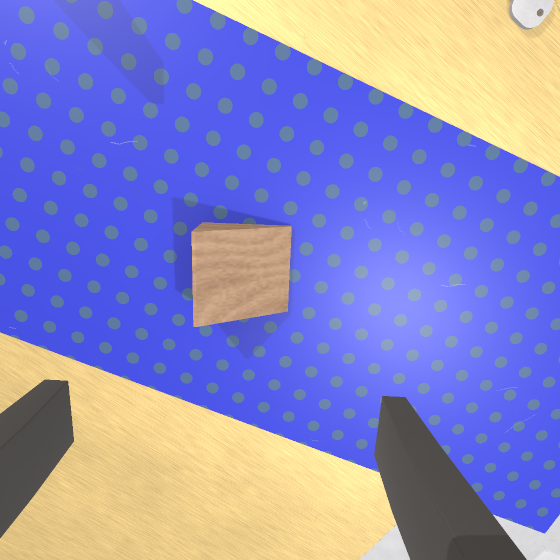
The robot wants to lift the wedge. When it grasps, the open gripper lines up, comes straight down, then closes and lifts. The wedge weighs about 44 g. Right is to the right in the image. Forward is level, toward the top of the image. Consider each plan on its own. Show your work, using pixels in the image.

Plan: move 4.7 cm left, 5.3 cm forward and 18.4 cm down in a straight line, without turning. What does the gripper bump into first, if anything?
Path of the gripper's tip: (225, 419) to (185, 170)
Height above the table: 19.2 cm to 0.7 cm
Nothing is in the way.
Answer: Nothing

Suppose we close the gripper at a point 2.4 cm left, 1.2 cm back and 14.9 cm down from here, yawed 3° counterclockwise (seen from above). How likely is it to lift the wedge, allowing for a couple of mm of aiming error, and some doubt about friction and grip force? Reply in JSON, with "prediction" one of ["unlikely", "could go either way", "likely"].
Open fingertips: (155, 286) and (280, 286)
Their height above the table: 4.3 cm
Way in: clear.
Between the pads: nothing. They close 0.6 cm short of it.
Answer: {"prediction": "unlikely"}
